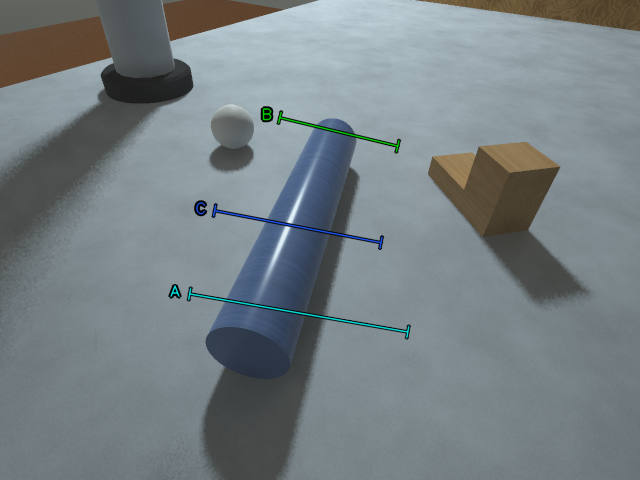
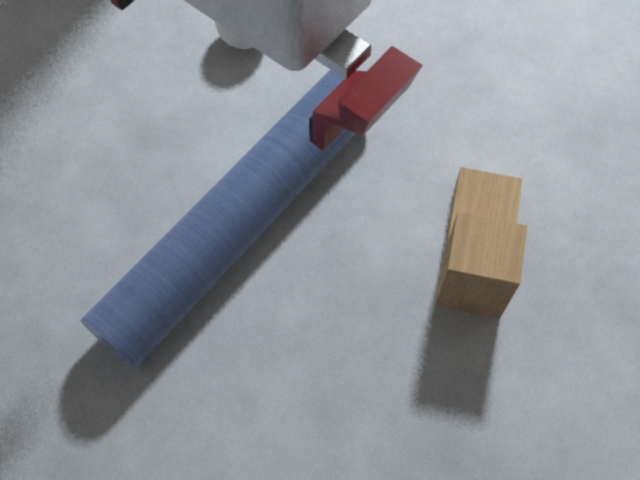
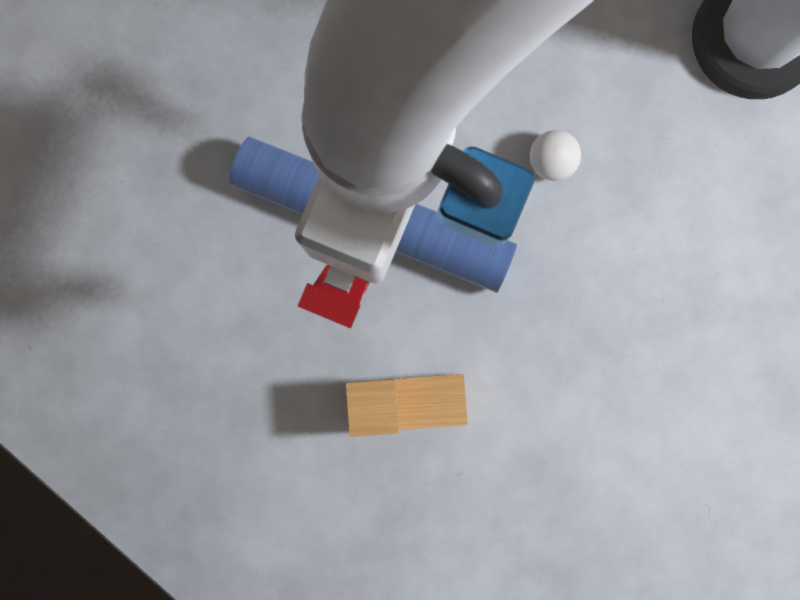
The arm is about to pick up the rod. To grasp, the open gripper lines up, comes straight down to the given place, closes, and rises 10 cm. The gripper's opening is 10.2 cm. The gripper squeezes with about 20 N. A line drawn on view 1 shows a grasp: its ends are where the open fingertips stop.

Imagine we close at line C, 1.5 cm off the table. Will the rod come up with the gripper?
Yes
